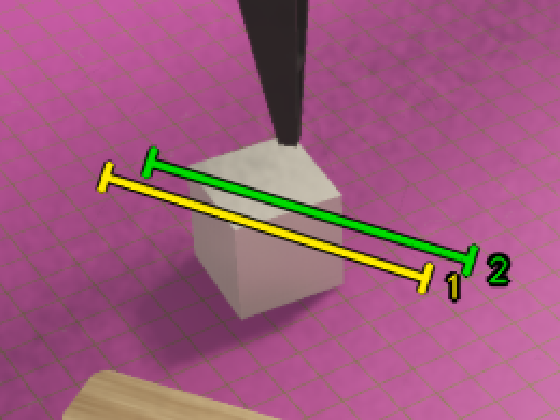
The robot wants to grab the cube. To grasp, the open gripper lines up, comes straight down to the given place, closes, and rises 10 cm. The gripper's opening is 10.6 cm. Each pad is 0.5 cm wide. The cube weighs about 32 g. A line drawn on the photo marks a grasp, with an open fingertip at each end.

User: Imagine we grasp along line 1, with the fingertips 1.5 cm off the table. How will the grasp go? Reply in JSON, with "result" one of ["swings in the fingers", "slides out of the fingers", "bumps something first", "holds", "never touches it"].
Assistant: {"result": "holds"}
